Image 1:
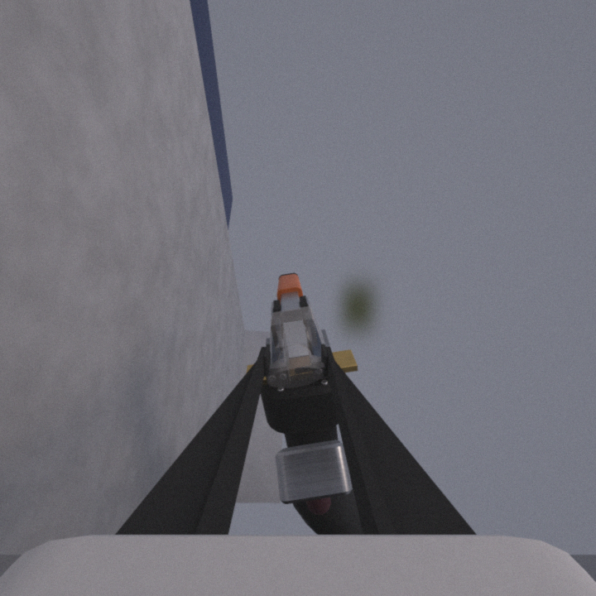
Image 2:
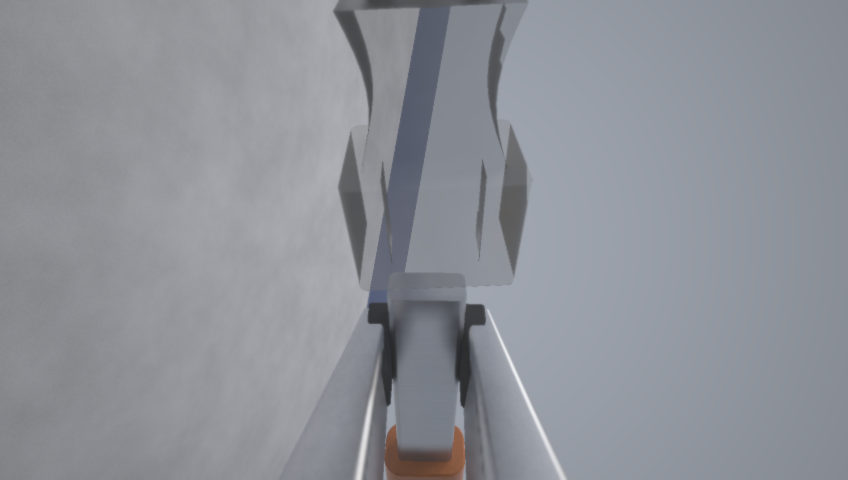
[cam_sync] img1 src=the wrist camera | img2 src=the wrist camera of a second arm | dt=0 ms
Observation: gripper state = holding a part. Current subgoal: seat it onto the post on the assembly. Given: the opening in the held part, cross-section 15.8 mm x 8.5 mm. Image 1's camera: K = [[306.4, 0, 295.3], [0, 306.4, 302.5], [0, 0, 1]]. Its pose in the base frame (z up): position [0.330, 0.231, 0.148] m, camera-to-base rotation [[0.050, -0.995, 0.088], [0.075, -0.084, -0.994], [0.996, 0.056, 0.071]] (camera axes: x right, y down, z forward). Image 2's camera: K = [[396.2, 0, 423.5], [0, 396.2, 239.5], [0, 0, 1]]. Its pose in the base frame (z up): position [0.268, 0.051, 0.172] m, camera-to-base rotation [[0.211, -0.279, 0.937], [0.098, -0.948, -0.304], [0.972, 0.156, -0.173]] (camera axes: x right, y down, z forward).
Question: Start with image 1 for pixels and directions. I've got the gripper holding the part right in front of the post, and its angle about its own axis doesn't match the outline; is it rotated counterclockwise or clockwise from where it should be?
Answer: It's rotated 2° counterclockwise from where it should be.
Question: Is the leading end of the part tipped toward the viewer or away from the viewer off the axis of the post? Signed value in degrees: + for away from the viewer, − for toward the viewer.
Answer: -8
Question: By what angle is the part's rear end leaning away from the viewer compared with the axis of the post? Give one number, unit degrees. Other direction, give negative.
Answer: 8
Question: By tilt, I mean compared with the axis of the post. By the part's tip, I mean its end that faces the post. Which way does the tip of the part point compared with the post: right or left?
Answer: Right
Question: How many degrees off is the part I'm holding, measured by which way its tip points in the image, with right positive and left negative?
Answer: 2°
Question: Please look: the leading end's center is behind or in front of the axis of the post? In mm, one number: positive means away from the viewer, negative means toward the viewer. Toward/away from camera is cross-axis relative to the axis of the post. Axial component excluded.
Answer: 1.1
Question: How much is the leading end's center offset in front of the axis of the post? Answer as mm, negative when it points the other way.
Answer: -1.1
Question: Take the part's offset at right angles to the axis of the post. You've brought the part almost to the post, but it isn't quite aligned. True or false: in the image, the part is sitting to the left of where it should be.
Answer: False
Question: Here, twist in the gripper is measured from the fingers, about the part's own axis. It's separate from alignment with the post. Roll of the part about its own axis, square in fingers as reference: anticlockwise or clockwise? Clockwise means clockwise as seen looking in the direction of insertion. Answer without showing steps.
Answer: Anticlockwise
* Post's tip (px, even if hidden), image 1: (291,316)
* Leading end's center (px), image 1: (294,321)
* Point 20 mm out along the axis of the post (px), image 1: (292,324)
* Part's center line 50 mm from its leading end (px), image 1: (295,363)
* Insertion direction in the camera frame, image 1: [-0.03, -0.23, 0.97]
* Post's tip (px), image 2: (427,285)
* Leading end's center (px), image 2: (434,249)
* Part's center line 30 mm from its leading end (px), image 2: (431,86)
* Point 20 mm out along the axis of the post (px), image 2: (428,198)
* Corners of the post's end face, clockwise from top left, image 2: (389,272), (464,273), (467,301), (386,299)
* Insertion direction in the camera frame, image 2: [0.00, 0.81, 0.58]
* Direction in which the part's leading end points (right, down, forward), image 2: [0.03, 0.73, 0.69]
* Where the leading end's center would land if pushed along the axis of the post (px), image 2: (433,290)
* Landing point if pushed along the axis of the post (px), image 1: (293,317)
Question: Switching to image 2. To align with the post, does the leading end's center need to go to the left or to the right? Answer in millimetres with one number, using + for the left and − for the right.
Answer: 1.3
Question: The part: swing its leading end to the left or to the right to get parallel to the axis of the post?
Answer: Left
